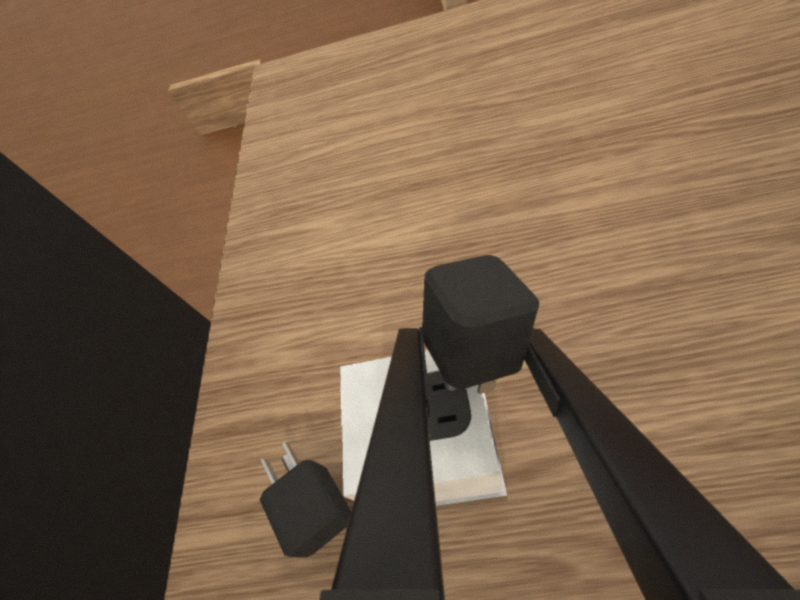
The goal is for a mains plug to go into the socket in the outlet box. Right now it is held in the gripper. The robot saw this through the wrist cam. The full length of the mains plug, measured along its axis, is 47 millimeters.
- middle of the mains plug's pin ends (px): (465, 382)
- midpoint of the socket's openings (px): (430, 404)
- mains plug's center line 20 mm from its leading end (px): (471, 344)
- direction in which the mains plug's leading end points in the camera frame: [0.00, 0.76, 0.64]
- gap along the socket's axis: 4.0 mm
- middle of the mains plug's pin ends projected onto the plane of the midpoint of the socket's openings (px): (466, 385)
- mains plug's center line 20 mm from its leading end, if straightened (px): (459, 360)
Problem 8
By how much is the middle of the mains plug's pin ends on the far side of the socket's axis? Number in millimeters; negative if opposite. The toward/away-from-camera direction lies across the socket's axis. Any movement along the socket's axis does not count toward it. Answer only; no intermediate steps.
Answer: 2.3
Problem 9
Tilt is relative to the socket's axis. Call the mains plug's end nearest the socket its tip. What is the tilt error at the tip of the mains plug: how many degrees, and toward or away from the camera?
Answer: 15° toward the camera
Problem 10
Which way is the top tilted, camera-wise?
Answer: Away from the camera.
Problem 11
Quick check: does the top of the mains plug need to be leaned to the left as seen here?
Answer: Yes.
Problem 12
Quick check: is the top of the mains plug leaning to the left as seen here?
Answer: No.
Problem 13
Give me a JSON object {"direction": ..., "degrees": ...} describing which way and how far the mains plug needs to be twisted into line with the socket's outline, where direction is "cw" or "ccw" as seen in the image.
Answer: {"direction": "cw", "degrees": 16}
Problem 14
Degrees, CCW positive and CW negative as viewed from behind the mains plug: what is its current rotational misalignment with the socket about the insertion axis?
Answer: 16°
